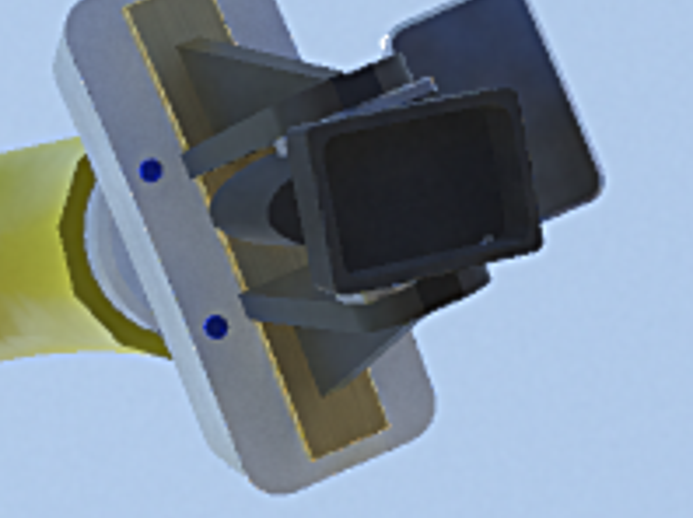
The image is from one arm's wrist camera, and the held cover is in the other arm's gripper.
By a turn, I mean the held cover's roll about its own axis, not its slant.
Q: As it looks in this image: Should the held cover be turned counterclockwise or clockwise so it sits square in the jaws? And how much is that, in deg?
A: 10° counterclockwise
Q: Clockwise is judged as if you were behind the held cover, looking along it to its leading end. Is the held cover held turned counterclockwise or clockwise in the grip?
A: Counterclockwise
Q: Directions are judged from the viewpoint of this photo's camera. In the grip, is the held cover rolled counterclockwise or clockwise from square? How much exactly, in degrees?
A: 10° clockwise
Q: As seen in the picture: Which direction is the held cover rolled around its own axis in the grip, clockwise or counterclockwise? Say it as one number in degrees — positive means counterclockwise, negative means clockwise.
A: -10
